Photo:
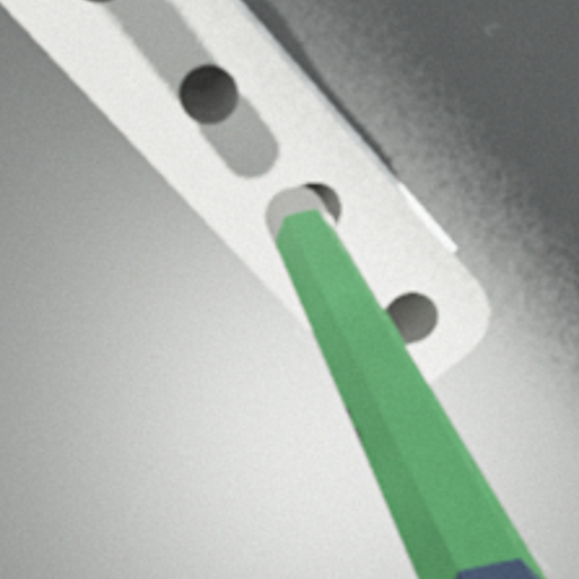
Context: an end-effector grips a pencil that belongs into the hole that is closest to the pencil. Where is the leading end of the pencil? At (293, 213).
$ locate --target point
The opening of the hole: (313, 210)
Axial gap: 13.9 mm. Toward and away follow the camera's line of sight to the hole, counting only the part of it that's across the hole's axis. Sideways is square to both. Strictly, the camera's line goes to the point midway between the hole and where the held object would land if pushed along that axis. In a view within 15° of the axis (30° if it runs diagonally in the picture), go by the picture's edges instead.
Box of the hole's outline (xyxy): [283, 181, 342, 238]
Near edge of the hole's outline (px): (299, 185)
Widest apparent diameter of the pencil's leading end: 49 px
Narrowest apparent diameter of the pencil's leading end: 45 px
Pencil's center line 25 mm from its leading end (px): (317, 261)
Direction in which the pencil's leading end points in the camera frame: [-0.03, -0.35, 0.94]
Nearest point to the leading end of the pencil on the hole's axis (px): (325, 231)
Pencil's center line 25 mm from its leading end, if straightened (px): (315, 257)
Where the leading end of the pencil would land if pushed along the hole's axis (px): (282, 193)
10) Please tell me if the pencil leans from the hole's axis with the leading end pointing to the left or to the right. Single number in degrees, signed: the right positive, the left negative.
0
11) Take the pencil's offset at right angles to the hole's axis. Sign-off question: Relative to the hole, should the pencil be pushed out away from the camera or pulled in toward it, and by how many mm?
Out away from the camera, 5.6 mm
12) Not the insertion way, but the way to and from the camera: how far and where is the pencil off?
5.6 mm too close to the camera
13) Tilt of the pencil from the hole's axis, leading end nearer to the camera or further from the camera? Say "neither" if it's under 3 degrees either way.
neither
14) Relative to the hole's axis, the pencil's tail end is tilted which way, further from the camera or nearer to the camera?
Further
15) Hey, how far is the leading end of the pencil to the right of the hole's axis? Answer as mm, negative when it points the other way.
-3.4
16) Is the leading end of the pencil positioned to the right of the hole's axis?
No
